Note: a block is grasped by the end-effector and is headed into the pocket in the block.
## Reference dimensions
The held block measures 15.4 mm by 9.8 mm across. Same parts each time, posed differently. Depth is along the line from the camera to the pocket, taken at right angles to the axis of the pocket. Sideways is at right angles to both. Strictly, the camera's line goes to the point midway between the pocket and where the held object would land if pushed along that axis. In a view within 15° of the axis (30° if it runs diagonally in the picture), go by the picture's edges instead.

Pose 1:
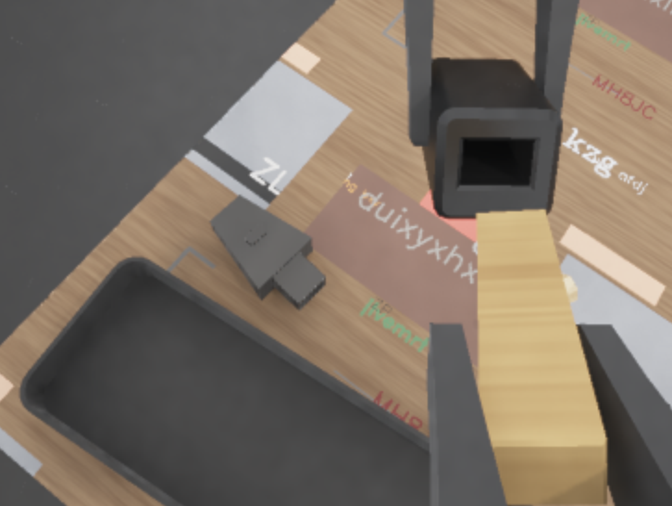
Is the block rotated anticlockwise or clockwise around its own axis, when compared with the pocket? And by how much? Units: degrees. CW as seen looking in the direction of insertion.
Anticlockwise, 7.6°
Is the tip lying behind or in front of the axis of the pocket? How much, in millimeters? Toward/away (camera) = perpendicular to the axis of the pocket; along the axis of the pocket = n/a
Behind, 7.5 mm
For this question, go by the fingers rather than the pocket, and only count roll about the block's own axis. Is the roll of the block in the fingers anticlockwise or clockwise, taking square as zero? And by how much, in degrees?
Anticlockwise, 7.3°
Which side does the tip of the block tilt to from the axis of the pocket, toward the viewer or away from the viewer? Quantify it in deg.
Away, 8.0°
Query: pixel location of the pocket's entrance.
(497, 164)
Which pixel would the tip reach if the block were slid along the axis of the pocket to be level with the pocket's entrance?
(497, 193)
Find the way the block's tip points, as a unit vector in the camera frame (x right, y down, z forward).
[0.11, -0.31, 0.95]
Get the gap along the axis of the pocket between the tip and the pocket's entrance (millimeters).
20.3 mm

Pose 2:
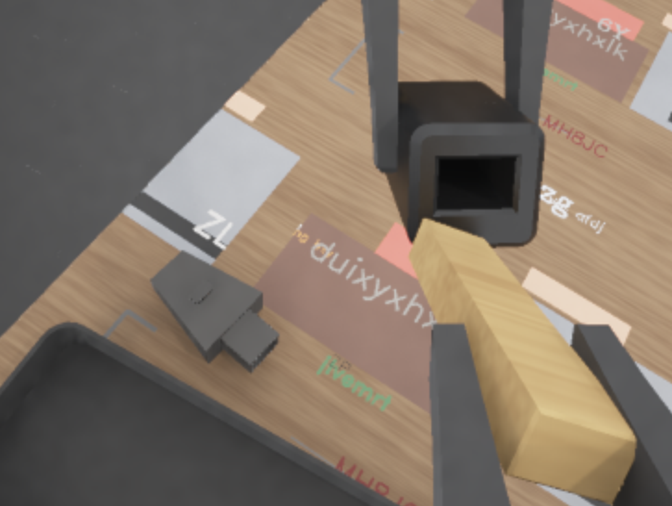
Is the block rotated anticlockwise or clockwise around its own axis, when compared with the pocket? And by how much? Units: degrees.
Clockwise, 21.2°
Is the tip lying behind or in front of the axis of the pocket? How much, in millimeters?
Behind, 8.7 mm
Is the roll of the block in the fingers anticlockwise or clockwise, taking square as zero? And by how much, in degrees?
Clockwise, 20.5°
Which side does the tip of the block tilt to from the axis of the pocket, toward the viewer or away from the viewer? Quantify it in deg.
Away, 4.0°
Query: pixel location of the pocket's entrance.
(477, 185)
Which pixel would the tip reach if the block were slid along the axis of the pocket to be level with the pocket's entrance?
(444, 243)
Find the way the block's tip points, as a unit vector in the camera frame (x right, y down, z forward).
[-0.13, -0.23, 0.96]
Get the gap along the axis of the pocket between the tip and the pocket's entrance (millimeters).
1.9 mm

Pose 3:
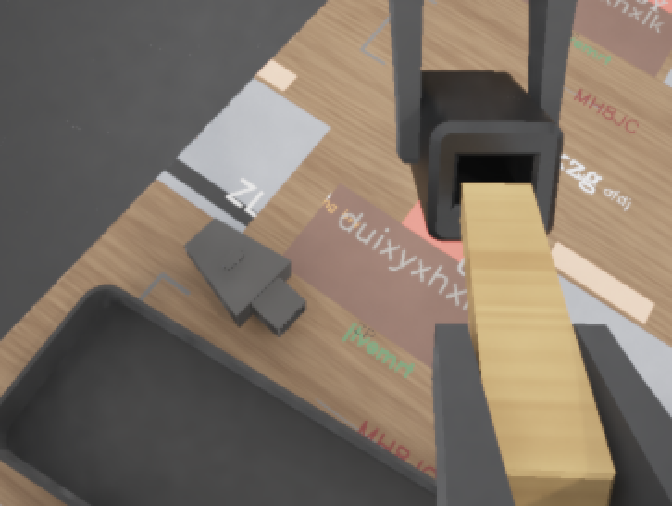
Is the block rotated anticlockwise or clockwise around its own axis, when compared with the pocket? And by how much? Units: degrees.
Anticlockwise, 1.5°
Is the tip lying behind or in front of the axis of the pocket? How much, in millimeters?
Behind, 1.1 mm
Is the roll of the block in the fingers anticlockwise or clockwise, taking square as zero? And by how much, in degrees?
Anticlockwise, 1.6°
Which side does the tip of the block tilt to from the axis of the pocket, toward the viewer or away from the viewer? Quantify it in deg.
Toward, 0.8°
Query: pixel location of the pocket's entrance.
(495, 182)
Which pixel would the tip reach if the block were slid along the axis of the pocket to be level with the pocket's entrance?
(489, 190)
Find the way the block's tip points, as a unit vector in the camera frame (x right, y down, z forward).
[0.05, -0.44, 0.90]
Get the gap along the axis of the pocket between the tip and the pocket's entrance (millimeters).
7.0 mm

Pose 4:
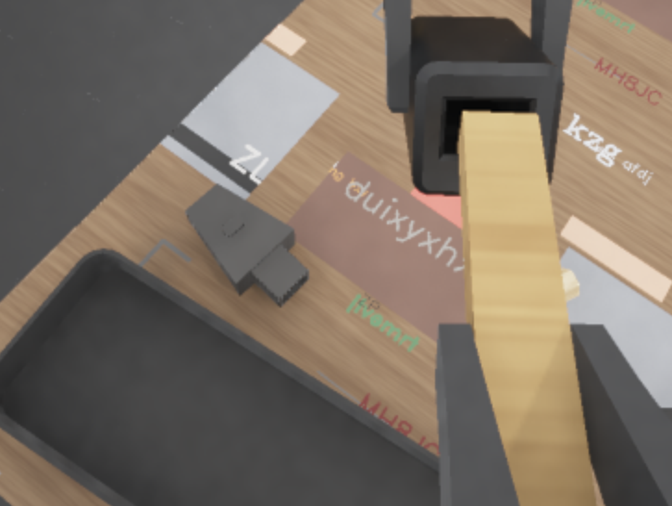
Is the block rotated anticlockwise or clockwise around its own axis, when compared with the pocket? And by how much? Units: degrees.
0.0°
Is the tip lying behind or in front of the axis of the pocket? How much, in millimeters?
In front, 0.4 mm
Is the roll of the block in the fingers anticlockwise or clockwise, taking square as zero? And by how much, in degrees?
Anticlockwise, 0.6°
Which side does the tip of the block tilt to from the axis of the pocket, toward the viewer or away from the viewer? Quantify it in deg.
Toward, 22.1°
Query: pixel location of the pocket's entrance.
(487, 130)
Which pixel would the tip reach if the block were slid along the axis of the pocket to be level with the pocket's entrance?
(495, 124)
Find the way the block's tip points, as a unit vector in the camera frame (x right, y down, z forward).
[0.03, -0.76, 0.65]
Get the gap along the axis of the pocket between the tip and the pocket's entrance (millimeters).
2.4 mm

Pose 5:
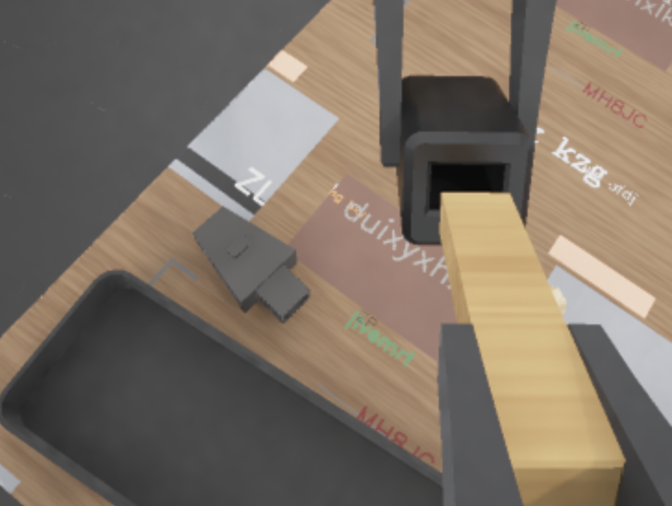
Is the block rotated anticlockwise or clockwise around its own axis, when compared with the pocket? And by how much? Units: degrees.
0.0°
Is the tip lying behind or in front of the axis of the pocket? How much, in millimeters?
0.0 mm
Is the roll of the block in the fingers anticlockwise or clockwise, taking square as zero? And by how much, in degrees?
0.0°
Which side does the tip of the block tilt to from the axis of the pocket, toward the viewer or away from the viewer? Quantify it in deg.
0.0°
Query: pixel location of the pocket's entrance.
(467, 189)
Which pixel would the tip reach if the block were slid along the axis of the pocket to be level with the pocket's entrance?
(467, 189)
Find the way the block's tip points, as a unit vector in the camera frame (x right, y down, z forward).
[-0.03, -0.39, 0.92]
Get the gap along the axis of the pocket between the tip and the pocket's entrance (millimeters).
12.0 mm

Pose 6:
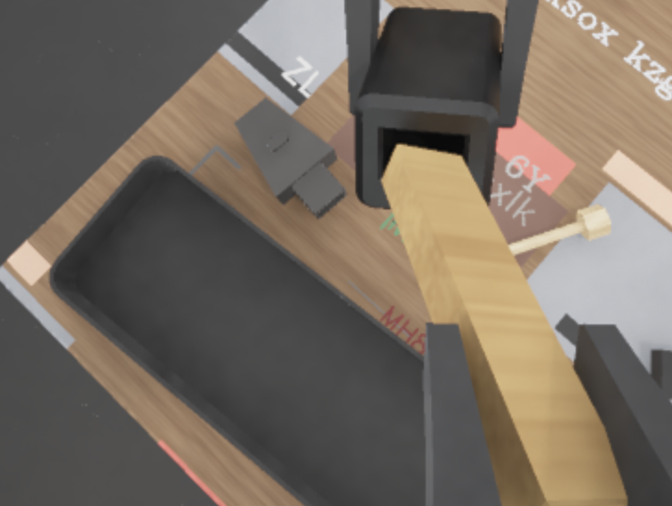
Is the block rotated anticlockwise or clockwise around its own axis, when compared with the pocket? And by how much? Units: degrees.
Clockwise, 19.9°
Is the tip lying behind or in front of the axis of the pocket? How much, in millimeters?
Behind, 0.1 mm
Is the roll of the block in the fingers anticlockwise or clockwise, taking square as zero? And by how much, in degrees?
Clockwise, 19.0°
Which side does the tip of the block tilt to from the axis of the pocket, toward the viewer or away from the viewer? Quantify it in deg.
Toward, 0.3°
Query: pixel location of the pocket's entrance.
(422, 158)
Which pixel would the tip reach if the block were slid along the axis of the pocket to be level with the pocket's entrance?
(422, 159)
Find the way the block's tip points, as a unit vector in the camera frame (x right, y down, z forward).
[-0.23, -0.59, 0.77]
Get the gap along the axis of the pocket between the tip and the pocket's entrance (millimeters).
3.0 mm

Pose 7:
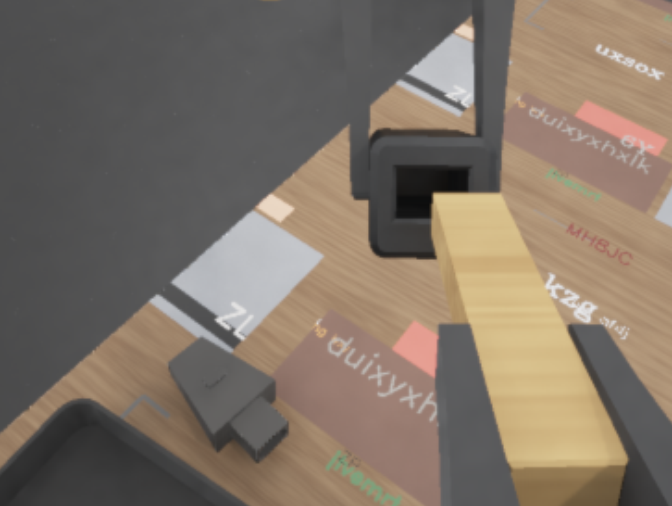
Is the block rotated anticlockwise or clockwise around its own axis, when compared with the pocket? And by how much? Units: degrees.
0.0°
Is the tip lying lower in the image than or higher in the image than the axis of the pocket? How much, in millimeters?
Lower, 2.3 mm
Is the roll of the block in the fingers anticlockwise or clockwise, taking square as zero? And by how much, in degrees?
Clockwise, 0.3°
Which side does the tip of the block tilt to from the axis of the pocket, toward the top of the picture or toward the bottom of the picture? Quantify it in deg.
Up, 17.1°
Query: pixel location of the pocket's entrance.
(432, 194)
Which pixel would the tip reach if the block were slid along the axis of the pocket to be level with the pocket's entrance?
(457, 203)
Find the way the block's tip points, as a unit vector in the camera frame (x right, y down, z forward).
[-0.06, -0.39, 0.92]
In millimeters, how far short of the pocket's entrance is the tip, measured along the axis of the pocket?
Hard to tell when looking along the axis: roughly 9 to 28 mm. A look from the side would settle it.

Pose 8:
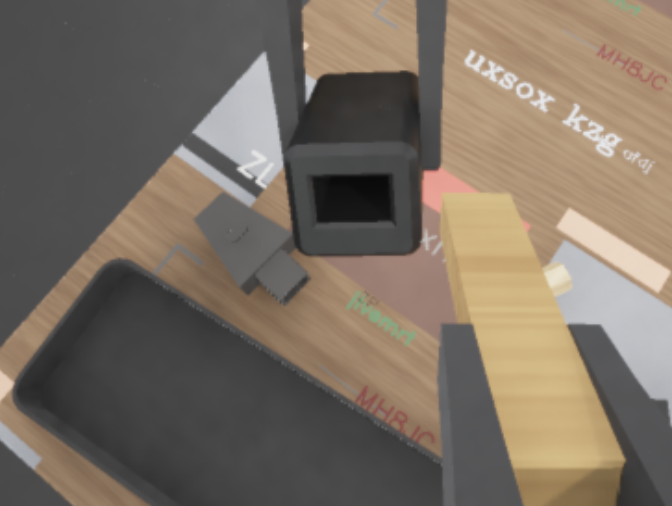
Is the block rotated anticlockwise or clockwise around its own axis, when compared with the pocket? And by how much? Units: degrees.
Clockwise, 4.6°
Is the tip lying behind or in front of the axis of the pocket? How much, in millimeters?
In front, 1.3 mm
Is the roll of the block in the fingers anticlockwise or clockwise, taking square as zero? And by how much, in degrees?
0.0°
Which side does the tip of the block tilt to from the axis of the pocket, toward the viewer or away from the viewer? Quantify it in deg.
Away, 3.8°
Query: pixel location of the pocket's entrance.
(351, 201)
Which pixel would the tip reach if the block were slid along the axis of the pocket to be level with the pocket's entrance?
(473, 203)
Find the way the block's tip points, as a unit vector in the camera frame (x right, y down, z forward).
[-0.03, -0.39, 0.92]
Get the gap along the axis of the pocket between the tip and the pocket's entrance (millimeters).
3.6 mm
